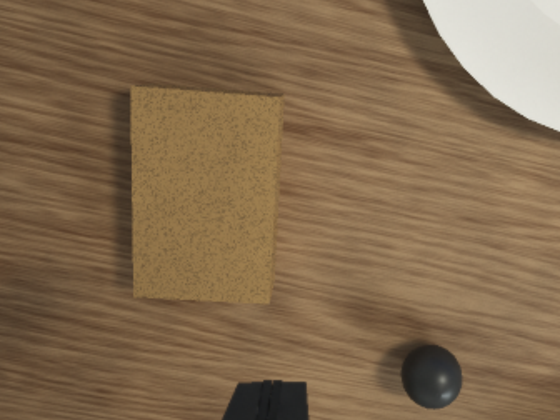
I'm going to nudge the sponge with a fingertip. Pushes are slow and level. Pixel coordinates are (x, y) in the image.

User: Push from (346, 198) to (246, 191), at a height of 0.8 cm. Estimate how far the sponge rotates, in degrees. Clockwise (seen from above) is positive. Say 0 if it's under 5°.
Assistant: 0
